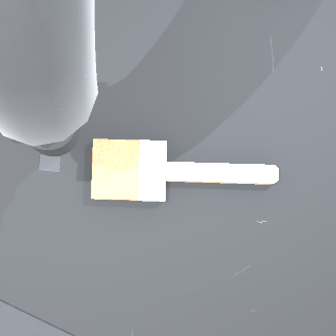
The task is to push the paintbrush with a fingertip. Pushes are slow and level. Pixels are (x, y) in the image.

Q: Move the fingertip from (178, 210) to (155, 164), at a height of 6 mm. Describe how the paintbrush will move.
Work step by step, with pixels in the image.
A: In the image, it goes mostly up.
The center of mass is at (161, 171).
The push's line passes through the center of mass.
Pushing up, through the center of mass, slides it with almost no turn.
Answer: It slides along with almost no turn.
